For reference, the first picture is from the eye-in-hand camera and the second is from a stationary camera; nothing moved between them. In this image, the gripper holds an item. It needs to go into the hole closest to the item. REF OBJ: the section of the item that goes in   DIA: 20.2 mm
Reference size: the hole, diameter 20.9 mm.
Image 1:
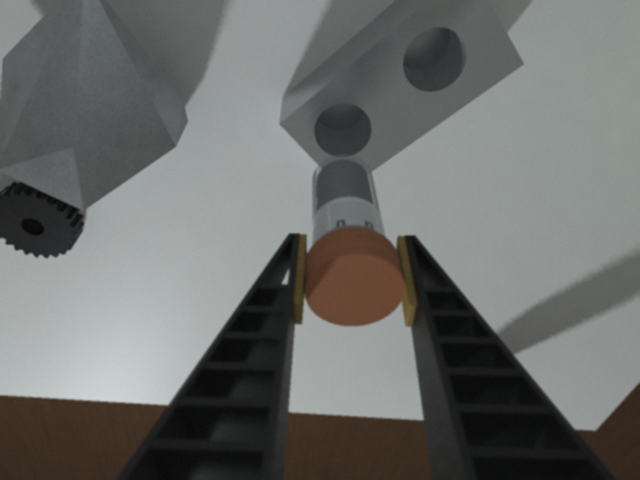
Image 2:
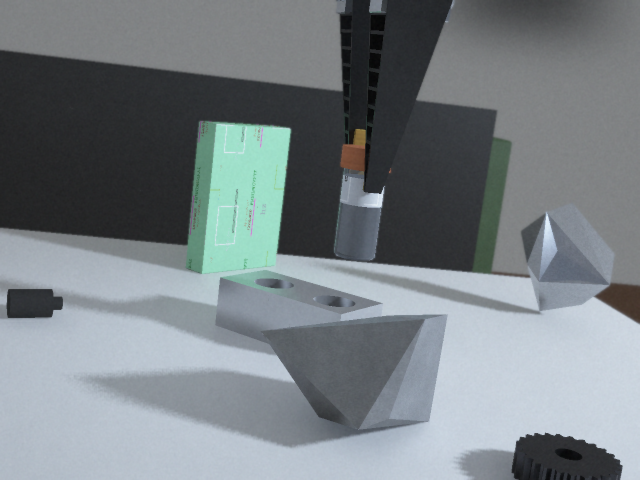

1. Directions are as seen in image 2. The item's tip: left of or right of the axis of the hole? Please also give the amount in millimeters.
right, 6.6 mm
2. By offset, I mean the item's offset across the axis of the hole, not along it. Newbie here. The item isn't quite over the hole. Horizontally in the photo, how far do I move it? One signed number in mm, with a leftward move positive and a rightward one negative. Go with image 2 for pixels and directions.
+6.6 mm
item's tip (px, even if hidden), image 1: (342, 180)
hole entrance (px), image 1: (343, 131)
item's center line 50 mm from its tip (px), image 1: (353, 283)
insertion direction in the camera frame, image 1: [-0.02, -0.61, 0.79]
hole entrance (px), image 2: (334, 301)
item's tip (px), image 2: (353, 256)
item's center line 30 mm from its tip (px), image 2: (361, 196)
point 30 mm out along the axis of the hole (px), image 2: (342, 242)
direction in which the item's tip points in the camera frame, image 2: [-0.12, 0.98, 0.18]
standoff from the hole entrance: 23.6 mm
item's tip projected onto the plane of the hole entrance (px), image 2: (347, 302)
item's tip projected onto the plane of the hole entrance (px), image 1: (338, 147)
